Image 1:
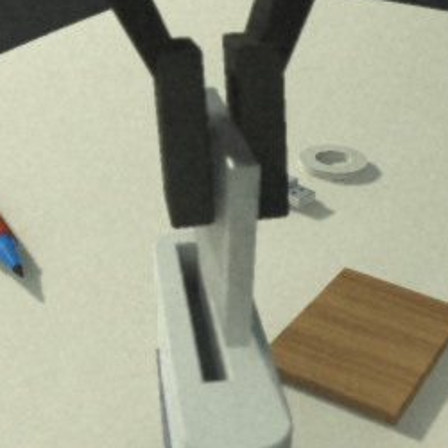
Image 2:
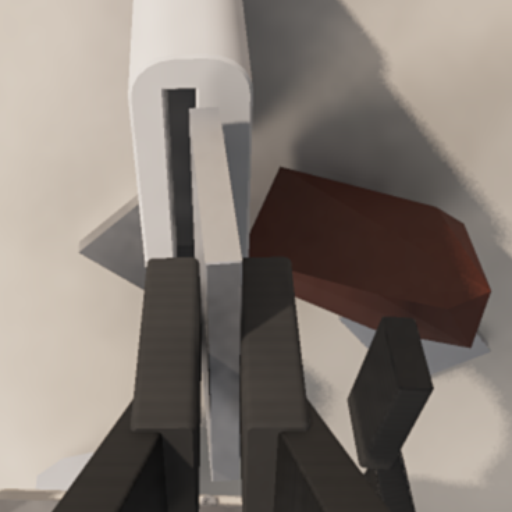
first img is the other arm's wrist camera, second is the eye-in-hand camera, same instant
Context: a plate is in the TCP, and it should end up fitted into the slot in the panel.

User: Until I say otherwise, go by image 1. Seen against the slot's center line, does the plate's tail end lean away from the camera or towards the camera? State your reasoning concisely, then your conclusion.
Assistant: If it were straight, the plate would be seen about 57° from end-on
It's seen about 61° from end-on
Its tail end leans 61 - 57 = 4° away from the camera, so its leading end points towards the camera
Answer: Away
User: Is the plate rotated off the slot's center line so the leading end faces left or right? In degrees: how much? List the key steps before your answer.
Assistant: Leading end at [217, 280]
30 mm back along its center line: [221, 145]
If it were straight, that would be at [216, 149]
The difference has a component of 5.3 px right
At about 5.23 px/mm, that's 5.3 / 5.23 = 1.0 mm
Its tail end leans asin(1.0 / 30) = 2° that way, so its leading end points left
Answer: 2° left
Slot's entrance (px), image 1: [200, 303]
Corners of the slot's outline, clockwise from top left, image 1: [176, 244], [197, 242], [230, 378], [204, 381]
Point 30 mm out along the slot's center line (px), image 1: [197, 176]
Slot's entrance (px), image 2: [185, 205]
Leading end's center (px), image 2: [207, 227]
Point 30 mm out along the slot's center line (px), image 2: [188, 338]
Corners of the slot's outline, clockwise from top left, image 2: [163, 90], [195, 89], [202, 295], [177, 296]
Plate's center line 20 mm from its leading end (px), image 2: [216, 310]
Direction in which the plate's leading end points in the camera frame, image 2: [-0.08, -0.67, 0.74]
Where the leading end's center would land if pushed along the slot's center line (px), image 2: [206, 205]
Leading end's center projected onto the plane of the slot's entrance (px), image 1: [217, 302]
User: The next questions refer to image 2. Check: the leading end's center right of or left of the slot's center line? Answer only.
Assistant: Right
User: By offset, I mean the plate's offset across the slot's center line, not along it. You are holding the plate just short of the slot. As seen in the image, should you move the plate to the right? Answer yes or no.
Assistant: No
